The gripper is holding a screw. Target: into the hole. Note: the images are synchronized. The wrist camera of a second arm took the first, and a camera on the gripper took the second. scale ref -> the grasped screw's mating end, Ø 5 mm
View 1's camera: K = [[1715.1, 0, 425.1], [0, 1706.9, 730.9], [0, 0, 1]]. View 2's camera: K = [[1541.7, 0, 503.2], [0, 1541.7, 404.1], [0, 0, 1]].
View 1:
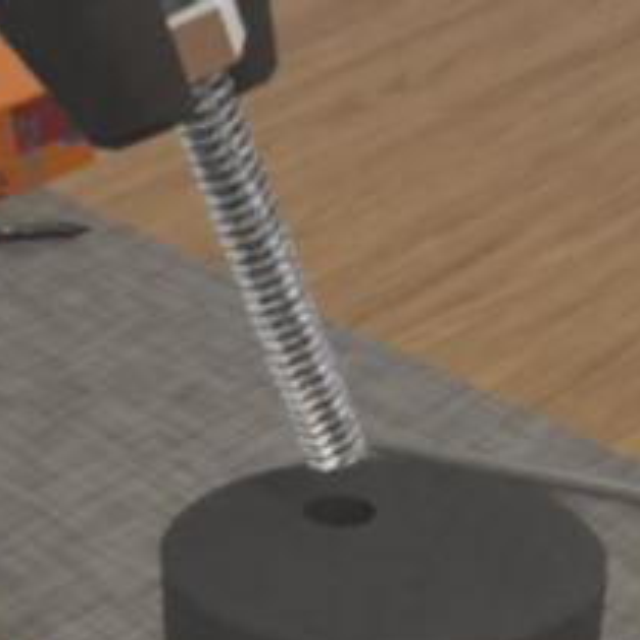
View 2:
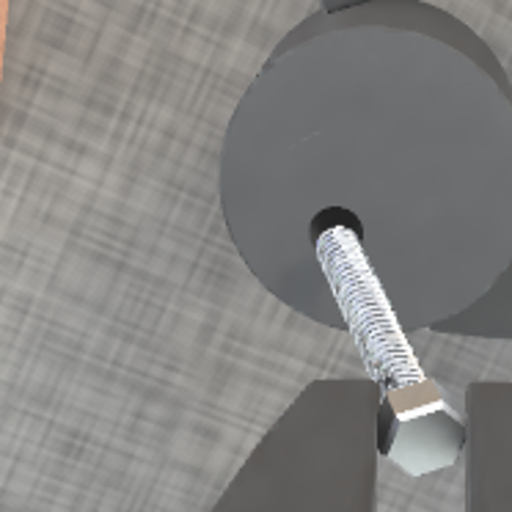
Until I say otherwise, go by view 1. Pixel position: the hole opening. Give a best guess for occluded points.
[338, 510]

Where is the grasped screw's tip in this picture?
[337, 455]

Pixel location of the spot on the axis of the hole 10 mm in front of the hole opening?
[340, 395]

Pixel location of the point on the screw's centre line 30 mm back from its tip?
[205, 108]

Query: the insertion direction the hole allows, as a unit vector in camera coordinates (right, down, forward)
[-0.04, 0.85, 0.52]

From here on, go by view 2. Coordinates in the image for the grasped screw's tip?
[336, 245]

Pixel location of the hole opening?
[336, 232]

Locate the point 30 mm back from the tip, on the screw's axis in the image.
[406, 396]

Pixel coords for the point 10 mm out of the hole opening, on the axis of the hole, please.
[330, 256]

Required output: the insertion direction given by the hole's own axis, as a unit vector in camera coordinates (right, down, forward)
[-0.04, -0.36, 0.93]

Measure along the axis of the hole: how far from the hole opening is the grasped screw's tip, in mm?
5 mm

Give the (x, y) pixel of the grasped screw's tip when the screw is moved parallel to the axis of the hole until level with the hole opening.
[339, 233]

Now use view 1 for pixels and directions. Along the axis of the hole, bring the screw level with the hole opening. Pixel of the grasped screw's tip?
[336, 512]

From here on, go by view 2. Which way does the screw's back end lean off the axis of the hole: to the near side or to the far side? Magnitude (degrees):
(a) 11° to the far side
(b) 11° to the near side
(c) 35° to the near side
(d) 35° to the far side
a

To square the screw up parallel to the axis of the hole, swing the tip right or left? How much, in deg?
right, 19°

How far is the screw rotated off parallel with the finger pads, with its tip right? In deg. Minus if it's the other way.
-16

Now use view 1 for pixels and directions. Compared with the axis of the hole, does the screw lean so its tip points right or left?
right

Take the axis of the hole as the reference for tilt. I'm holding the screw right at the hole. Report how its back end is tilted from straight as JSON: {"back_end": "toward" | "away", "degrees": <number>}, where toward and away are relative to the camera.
{"back_end": "toward", "degrees": 11}

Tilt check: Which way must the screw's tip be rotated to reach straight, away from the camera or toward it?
The tip must be rotated 11° toward the camera.
